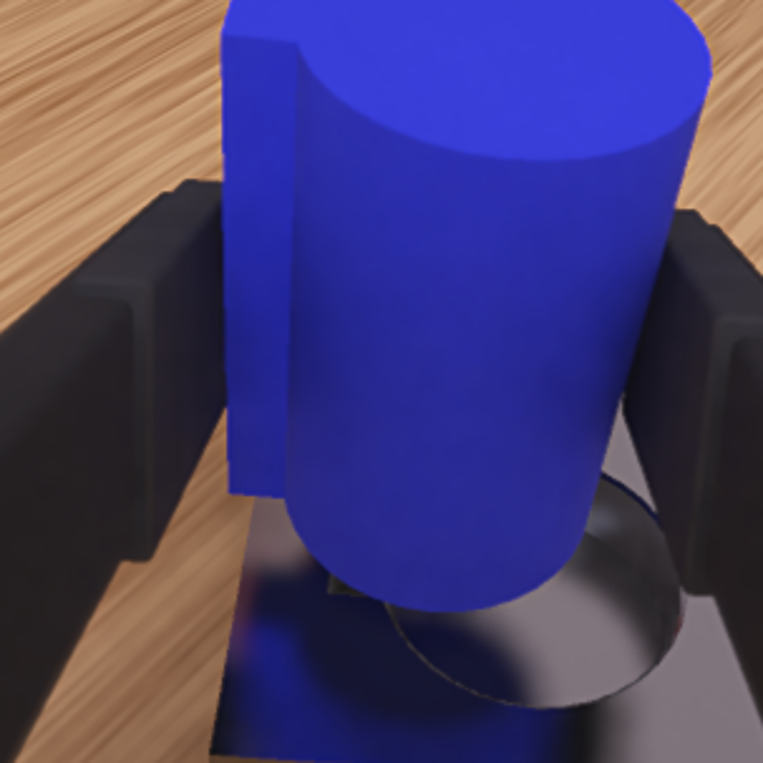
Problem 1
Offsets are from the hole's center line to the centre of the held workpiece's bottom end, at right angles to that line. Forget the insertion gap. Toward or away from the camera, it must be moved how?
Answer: Toward the camera

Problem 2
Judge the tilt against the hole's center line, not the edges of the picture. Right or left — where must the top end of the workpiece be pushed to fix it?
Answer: It must be pushed to the left.

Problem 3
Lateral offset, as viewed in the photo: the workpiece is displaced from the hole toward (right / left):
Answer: Left

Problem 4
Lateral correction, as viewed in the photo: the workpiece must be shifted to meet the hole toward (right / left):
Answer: Right

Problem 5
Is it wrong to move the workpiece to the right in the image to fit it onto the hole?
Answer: No
